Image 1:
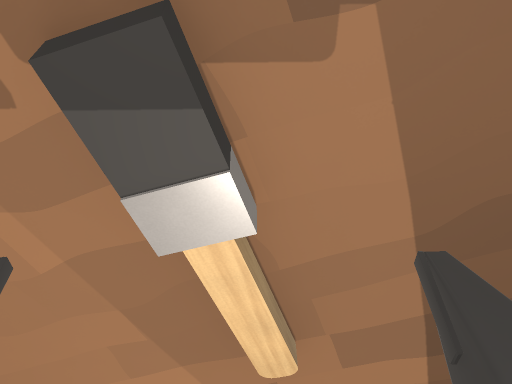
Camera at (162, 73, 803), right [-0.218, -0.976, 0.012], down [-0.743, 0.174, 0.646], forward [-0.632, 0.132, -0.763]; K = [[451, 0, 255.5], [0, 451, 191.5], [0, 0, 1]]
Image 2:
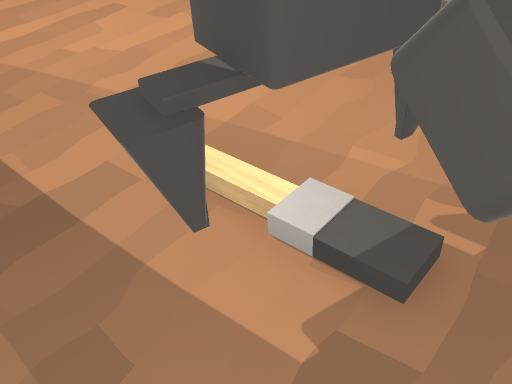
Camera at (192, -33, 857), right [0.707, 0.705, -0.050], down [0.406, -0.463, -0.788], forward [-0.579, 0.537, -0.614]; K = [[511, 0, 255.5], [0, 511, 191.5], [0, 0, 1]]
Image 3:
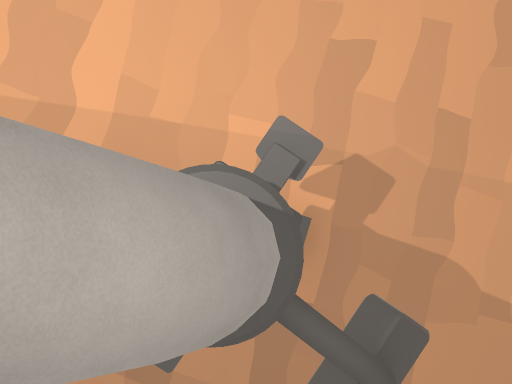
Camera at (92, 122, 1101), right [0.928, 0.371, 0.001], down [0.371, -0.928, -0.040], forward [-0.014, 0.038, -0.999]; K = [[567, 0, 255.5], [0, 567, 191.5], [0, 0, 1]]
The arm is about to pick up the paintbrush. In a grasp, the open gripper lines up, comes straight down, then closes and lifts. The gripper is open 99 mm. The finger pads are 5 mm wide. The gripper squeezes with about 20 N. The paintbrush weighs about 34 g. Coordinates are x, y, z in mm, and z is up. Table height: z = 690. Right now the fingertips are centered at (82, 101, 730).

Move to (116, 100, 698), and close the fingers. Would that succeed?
Yes.

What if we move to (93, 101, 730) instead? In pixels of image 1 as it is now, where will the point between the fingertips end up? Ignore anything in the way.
(200, 228)
